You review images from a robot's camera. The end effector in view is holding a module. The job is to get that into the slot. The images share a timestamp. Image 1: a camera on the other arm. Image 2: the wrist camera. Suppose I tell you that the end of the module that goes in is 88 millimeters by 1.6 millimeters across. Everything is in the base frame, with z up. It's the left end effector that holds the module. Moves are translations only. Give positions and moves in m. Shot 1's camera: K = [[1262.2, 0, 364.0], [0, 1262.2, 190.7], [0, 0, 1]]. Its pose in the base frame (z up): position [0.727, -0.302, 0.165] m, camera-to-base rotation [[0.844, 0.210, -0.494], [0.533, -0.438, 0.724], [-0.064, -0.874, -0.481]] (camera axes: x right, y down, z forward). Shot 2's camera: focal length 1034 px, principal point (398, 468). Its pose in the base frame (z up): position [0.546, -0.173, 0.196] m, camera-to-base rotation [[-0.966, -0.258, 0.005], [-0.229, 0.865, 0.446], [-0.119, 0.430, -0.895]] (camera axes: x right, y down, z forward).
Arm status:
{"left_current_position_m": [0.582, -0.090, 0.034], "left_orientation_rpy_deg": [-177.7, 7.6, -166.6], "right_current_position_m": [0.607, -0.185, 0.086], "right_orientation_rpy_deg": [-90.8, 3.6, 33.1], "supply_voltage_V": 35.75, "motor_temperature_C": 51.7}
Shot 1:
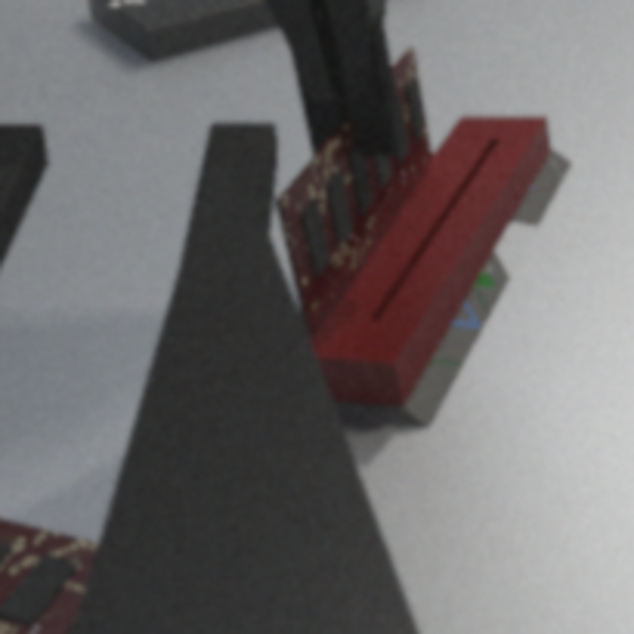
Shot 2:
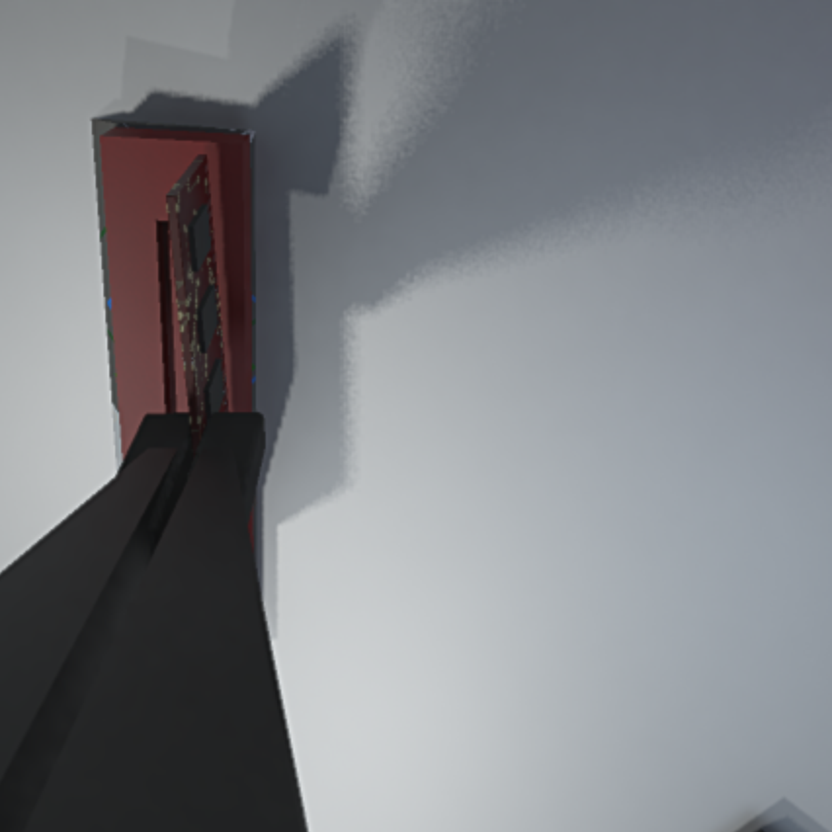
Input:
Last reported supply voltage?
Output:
35.75 V

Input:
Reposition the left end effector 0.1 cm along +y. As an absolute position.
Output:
[0.582, -0.089, 0.034]
